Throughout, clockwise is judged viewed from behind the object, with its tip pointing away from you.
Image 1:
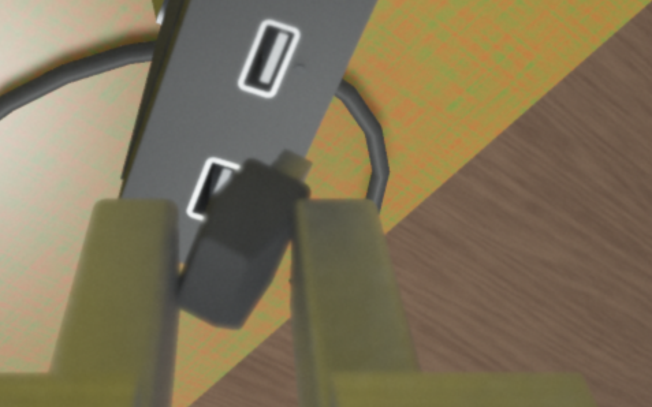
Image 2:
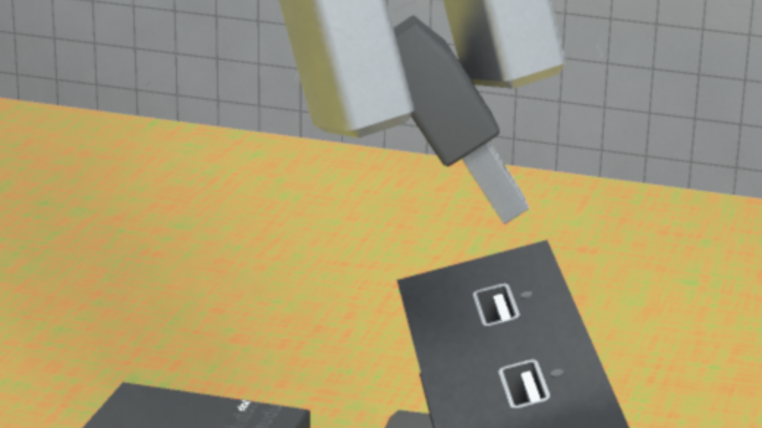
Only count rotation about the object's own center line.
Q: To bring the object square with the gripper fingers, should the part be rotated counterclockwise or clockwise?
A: counterclockwise
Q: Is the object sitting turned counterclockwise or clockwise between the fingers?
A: clockwise
